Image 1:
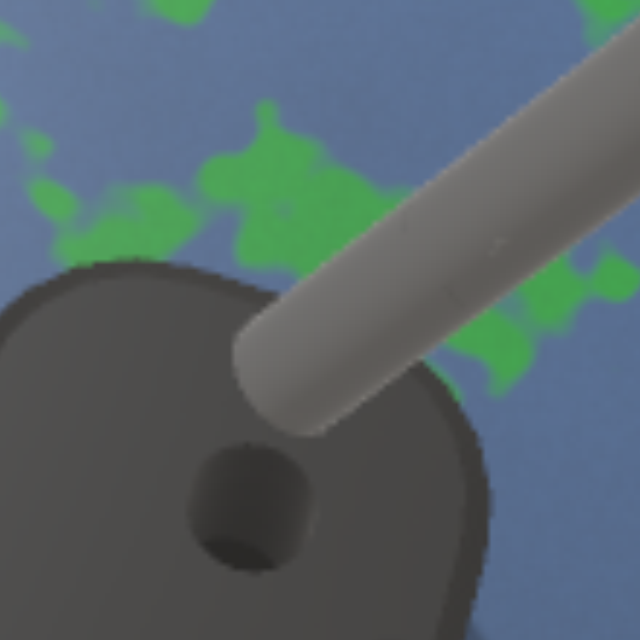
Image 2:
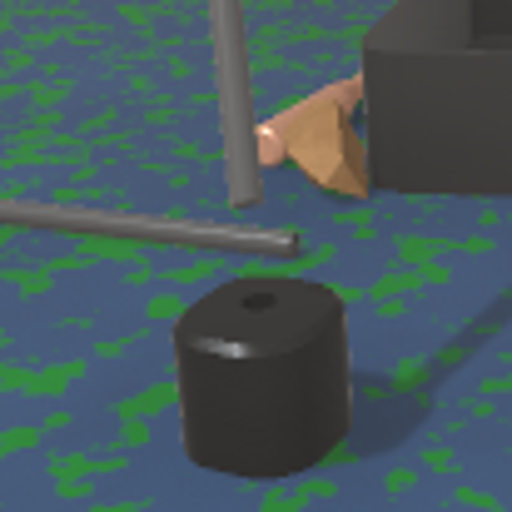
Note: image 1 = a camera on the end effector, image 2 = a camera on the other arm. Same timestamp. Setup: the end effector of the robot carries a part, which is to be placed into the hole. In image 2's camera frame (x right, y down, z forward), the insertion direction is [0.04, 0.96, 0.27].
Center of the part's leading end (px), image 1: (285, 377)
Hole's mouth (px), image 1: (251, 507)
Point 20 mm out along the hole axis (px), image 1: (284, 388)
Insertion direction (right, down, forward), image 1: [0.00, 0.51, 0.86]
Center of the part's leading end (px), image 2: (247, 204)
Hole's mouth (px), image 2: (258, 301)
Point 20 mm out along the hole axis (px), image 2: (250, 203)
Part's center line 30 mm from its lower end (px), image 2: (230, 51)
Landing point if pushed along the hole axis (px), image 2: (255, 301)
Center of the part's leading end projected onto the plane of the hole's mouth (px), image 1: (252, 495)

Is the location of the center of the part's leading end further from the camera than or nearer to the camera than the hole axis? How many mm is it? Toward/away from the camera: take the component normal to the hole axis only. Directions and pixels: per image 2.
Further, 0.3 mm

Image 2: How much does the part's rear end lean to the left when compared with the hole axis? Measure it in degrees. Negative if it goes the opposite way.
+1

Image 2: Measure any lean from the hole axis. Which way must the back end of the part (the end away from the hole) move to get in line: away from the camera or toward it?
Toward it

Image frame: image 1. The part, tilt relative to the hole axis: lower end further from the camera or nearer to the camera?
Nearer

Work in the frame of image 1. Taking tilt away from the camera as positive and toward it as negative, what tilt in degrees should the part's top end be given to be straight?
-22°
